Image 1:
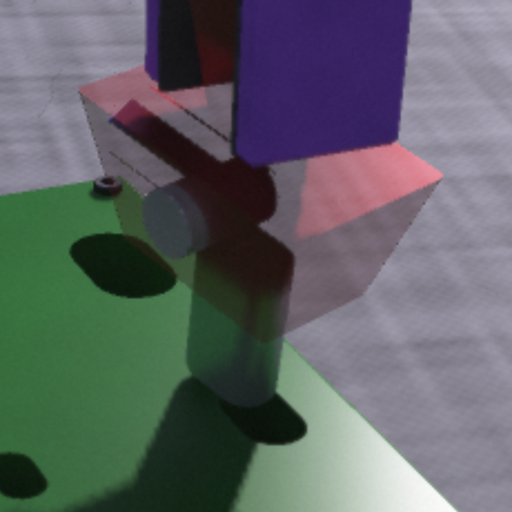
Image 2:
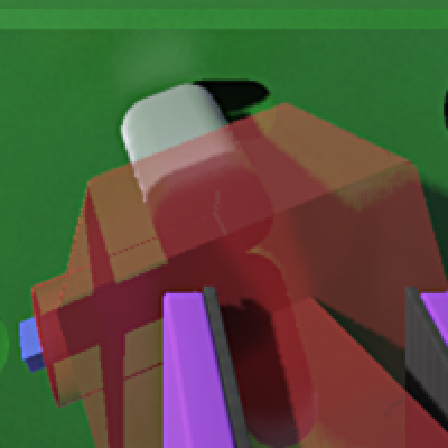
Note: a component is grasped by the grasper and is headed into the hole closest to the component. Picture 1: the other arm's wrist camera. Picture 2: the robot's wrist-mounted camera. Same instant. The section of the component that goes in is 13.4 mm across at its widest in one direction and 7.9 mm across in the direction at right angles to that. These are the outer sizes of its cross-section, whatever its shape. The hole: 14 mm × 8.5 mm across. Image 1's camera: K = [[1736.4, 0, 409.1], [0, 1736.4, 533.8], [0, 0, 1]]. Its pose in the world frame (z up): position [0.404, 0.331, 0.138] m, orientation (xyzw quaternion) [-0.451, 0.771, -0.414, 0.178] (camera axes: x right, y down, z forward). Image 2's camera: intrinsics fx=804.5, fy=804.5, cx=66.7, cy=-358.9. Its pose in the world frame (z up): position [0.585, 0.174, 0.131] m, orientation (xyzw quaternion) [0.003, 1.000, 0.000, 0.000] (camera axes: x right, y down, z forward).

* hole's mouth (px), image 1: [263, 415]
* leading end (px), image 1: [230, 376]
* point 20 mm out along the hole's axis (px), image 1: [271, 273]
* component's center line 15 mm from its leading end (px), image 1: [241, 282]
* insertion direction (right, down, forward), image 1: [-0.10, 0.80, 0.59]
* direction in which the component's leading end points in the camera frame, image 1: [-0.17, 0.70, 0.69]
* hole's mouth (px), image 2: [226, 109]
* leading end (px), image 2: [168, 117]
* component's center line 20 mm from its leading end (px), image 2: [216, 223]
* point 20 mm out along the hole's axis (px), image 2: [260, 211]
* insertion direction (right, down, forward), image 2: [0.00, 0.00, 1.00]
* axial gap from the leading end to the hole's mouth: 1.1 mm
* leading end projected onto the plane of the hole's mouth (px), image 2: [167, 113]
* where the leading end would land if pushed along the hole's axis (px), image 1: [229, 383]

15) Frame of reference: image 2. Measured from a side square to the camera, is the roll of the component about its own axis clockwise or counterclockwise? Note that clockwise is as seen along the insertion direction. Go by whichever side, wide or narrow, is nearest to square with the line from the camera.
clockwise

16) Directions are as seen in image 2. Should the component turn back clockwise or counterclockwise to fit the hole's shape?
clockwise

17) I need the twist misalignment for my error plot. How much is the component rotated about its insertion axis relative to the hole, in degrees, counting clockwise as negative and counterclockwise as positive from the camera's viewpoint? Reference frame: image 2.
16°

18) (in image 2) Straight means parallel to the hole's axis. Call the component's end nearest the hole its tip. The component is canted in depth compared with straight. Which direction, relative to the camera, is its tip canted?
Toward the camera

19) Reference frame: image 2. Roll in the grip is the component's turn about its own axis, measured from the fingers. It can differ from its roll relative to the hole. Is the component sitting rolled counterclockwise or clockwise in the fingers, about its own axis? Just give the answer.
counterclockwise

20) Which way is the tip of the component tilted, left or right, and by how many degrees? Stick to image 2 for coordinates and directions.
Left, 8 degrees

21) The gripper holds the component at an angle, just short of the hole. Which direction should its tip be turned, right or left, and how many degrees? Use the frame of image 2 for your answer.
Right, 8 degrees

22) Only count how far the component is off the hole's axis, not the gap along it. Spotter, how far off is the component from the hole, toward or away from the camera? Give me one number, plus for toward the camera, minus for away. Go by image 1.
-6.9 mm

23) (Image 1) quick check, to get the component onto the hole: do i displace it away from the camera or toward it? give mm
toward the camera, 6.9 mm
